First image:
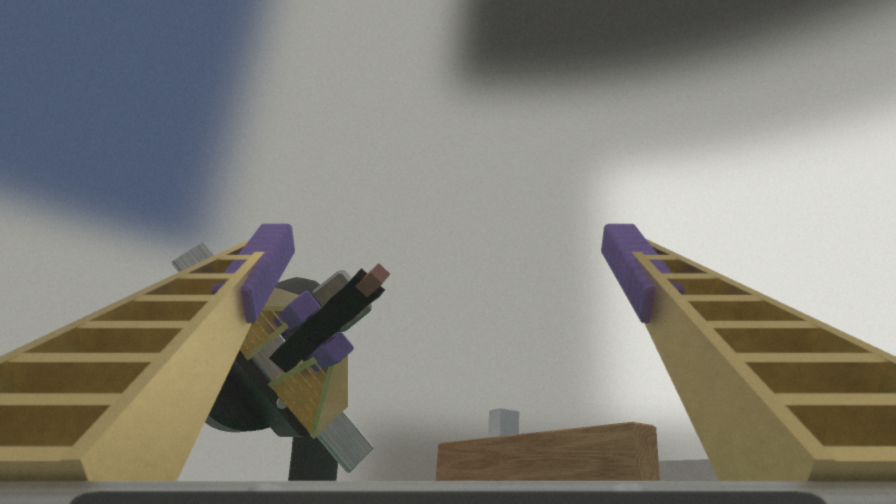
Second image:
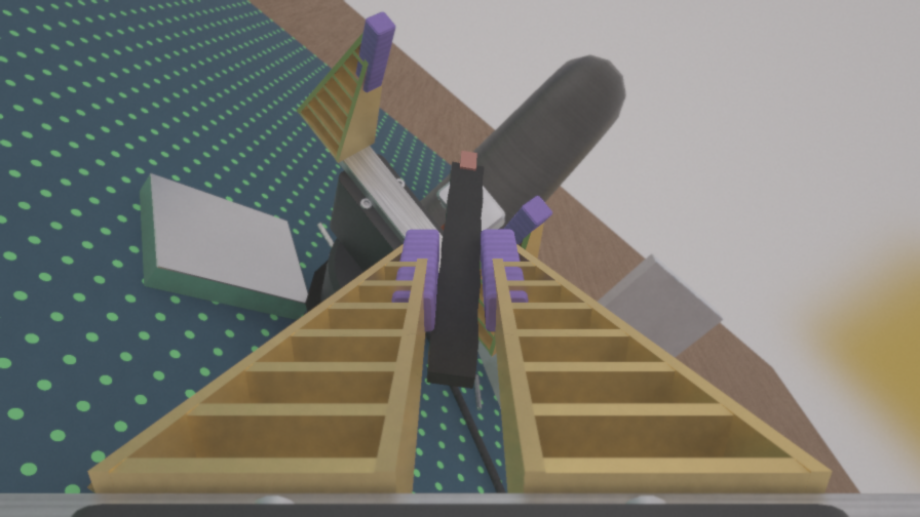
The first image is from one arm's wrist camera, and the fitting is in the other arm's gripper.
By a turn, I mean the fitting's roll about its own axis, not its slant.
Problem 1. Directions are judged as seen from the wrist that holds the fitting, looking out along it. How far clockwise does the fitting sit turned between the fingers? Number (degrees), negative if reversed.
+8.3
